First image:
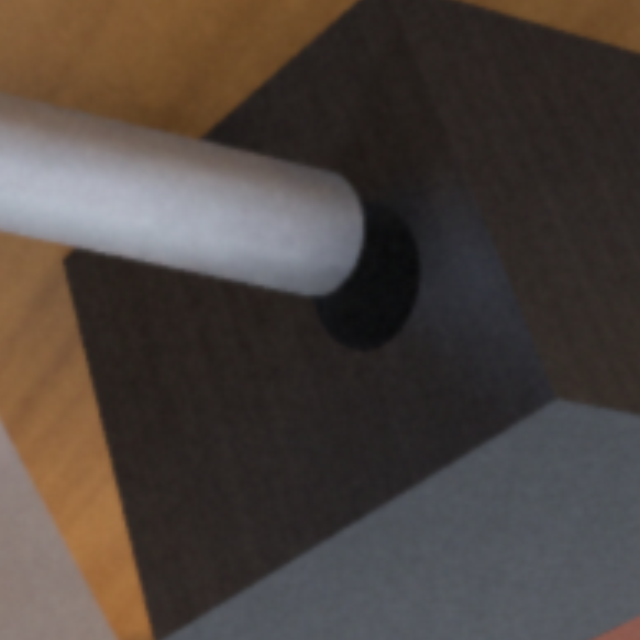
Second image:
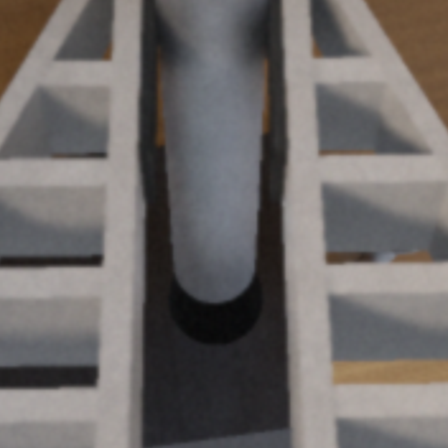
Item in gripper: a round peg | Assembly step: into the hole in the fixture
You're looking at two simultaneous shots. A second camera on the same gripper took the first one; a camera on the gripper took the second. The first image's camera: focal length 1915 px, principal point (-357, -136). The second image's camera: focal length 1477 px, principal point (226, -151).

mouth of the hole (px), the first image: (364, 275)
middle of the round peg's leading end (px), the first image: (316, 232)
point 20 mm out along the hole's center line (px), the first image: (151, 229)
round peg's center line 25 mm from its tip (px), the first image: (46, 171)
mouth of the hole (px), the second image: (215, 297)
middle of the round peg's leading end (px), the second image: (214, 262)
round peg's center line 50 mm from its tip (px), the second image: (212, 59)
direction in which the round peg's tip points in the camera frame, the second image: [0.00, 0.59, 0.81]
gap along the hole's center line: 3.7 mm
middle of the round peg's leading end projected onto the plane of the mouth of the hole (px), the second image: (214, 273)
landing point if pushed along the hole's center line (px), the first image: (354, 241)
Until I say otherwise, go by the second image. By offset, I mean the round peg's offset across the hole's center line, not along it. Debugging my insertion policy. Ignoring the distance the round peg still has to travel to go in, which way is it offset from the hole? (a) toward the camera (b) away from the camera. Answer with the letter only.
b
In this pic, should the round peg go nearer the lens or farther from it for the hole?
Nearer
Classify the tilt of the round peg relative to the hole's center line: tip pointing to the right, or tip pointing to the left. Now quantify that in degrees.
0°
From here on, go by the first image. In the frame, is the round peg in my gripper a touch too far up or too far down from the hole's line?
up
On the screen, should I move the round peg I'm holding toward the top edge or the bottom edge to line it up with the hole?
bottom
